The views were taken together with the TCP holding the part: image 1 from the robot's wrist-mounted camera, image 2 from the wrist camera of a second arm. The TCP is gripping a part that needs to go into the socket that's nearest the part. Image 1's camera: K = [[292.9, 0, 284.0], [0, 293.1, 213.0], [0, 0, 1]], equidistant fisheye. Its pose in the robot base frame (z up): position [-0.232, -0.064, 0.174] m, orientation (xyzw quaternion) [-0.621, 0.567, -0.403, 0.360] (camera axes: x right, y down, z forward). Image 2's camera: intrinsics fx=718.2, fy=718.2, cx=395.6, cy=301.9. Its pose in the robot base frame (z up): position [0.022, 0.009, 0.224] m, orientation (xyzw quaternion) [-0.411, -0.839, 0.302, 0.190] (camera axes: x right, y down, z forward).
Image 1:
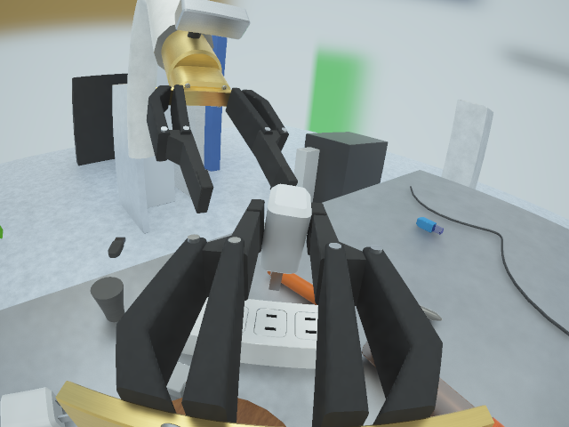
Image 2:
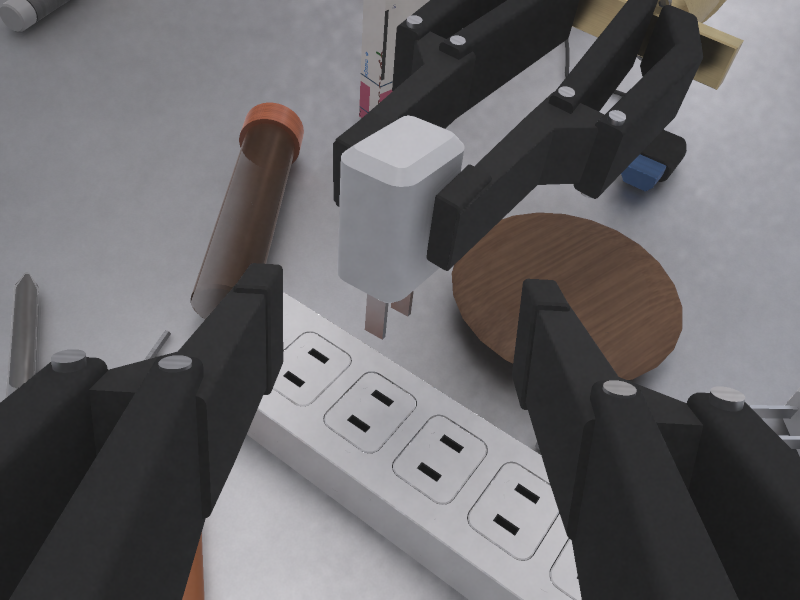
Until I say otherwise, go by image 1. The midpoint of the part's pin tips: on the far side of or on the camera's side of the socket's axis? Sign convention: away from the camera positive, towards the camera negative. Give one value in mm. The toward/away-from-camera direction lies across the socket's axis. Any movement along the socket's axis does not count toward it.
-5.2
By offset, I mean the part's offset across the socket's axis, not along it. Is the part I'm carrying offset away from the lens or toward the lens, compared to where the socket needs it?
It's offset toward the lens.
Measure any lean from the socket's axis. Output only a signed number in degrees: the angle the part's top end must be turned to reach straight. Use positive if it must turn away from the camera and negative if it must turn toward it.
6
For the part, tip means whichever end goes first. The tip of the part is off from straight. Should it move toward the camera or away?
toward
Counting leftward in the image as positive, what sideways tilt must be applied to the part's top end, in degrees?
4°
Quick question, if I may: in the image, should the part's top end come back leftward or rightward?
It should come back 4° leftward.
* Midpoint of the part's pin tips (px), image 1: [274, 282]
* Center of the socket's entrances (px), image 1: [270, 322]
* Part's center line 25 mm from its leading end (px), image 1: [280, 250]
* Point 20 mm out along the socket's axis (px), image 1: [272, 301]
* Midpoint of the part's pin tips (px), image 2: [388, 322]
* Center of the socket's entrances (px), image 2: [370, 410]
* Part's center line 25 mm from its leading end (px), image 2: [394, 254]
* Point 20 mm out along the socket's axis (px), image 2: [373, 374]
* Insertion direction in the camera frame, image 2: [-0.07, 0.66, 0.74]
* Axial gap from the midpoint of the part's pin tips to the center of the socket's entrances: 40.2 mm
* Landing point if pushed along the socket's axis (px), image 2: [380, 400]
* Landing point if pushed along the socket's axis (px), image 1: [270, 327]
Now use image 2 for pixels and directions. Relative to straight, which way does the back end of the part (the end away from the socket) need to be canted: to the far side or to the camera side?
Camera side
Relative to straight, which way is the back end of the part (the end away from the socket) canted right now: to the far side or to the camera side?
Far side
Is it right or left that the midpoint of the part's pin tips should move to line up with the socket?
Left
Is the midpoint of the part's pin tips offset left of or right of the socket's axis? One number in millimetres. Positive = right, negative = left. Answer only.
2.9
